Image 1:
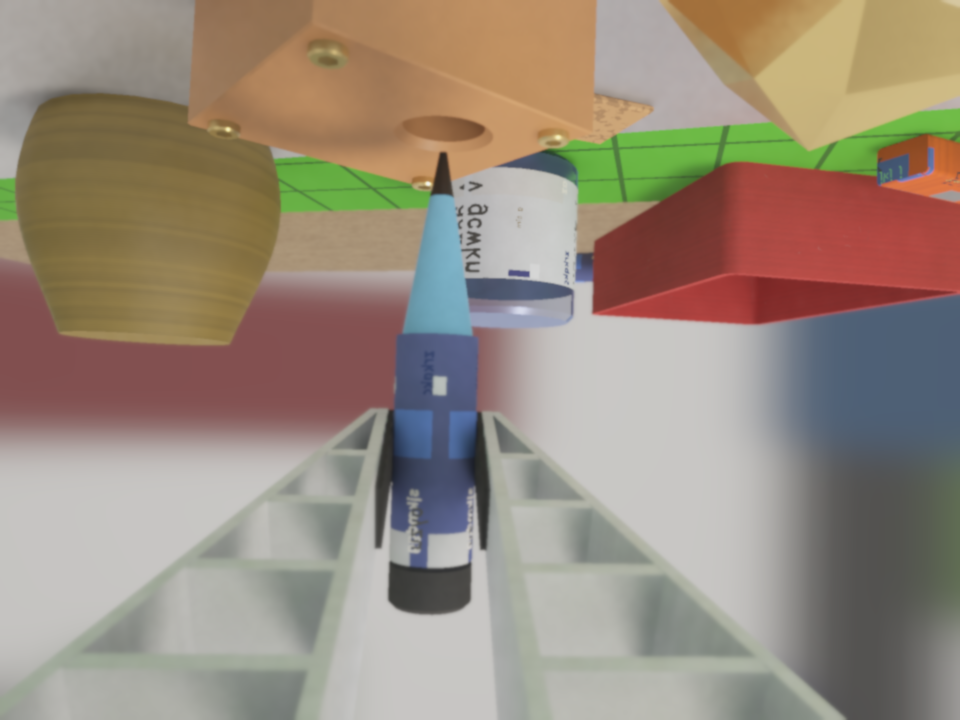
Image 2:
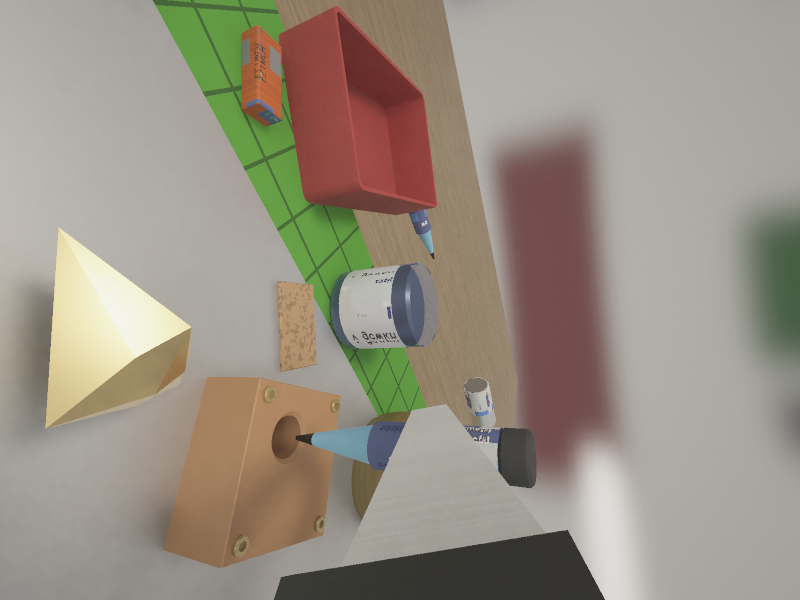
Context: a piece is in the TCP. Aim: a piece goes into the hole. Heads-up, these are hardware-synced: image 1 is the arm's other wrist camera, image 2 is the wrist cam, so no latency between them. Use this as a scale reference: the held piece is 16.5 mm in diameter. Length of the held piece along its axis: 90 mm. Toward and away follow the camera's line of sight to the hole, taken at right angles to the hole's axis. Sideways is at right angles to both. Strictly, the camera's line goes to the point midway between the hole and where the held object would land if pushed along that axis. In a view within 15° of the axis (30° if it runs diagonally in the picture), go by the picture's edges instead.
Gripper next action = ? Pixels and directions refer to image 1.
It's lined up and straight, so guide it straight in.
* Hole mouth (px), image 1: (443, 135)
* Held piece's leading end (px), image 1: (443, 152)
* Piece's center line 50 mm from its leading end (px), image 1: (435, 398)
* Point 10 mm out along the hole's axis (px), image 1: (441, 183)
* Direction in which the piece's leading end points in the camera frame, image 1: [0.03, -1.00, 0.05]
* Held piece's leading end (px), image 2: (296, 437)
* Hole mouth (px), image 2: (289, 437)
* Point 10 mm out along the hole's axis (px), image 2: (309, 439)
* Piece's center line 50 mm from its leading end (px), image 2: (410, 447)
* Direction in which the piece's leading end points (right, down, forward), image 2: [-0.90, 0.09, 0.42]
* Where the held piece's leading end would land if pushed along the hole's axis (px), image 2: (289, 437)
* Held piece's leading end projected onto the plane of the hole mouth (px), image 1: (444, 135)
